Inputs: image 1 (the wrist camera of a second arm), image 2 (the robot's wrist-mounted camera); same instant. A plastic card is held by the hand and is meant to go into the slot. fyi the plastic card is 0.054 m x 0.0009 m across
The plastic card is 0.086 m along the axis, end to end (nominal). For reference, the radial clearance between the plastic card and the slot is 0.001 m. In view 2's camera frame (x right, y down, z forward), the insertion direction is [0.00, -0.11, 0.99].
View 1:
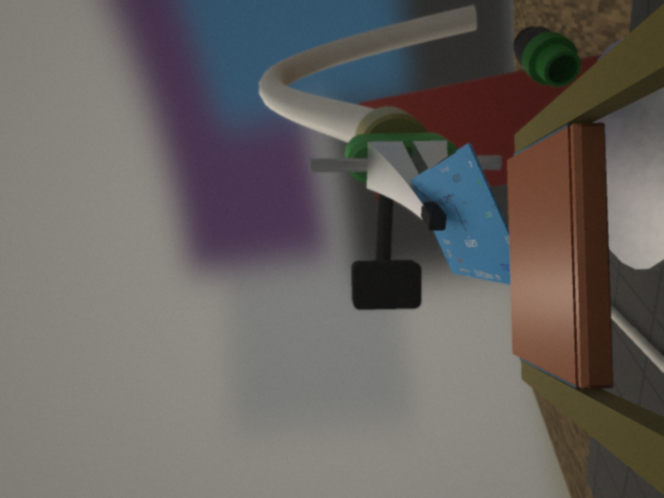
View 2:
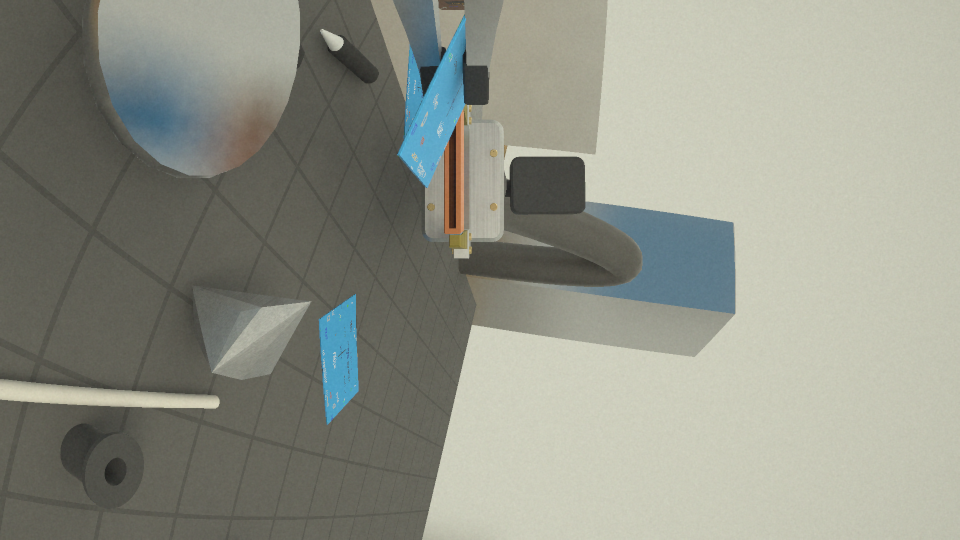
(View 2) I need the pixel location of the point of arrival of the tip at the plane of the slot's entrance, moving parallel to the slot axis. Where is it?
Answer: (454, 132)

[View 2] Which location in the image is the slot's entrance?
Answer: (452, 163)

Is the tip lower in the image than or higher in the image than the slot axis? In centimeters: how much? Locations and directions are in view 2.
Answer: Higher, 1.36 cm

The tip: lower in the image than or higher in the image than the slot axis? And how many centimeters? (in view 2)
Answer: Higher, 1.36 cm

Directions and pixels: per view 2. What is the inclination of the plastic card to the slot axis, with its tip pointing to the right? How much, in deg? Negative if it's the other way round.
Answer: -2

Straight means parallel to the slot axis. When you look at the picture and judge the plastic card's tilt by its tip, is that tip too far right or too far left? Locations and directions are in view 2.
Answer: The tip is too far left.

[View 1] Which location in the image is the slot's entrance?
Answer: (520, 256)

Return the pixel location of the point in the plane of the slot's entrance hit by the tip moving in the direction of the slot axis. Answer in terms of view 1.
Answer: (516, 212)

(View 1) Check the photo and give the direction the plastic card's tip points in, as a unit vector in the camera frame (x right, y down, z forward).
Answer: [0.05, 0.01, -1.00]

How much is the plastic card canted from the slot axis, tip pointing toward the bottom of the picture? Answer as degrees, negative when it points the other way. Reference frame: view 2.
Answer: 2

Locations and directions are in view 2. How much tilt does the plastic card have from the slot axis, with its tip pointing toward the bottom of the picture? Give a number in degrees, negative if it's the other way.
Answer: 2

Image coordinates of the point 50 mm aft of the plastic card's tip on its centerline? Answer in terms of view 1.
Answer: (454, 223)

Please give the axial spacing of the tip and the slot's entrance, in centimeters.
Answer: 1.17 cm

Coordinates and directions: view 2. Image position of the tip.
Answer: (453, 127)

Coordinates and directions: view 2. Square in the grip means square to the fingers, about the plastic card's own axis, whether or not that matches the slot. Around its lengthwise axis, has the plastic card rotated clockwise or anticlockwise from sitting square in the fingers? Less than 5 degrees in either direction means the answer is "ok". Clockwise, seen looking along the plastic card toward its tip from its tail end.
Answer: Clockwise

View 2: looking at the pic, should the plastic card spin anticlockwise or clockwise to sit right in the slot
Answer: anticlockwise

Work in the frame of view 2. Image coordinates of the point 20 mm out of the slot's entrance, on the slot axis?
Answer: (449, 158)

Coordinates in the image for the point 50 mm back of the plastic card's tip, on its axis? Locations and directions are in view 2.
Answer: (450, 94)

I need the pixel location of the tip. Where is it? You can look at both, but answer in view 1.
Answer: (501, 216)
